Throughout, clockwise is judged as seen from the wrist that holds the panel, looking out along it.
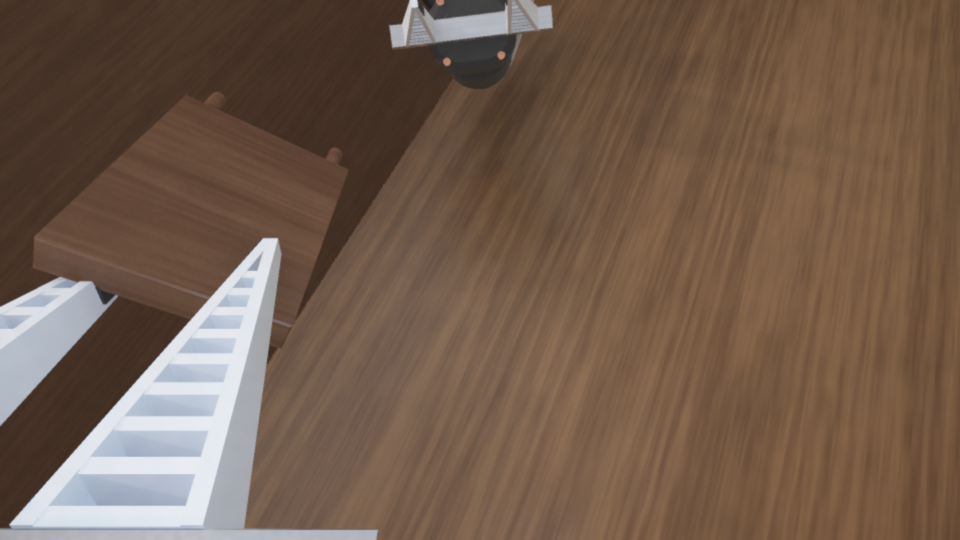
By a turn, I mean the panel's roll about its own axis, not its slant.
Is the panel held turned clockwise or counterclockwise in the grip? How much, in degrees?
Clockwise, 29.9 deg
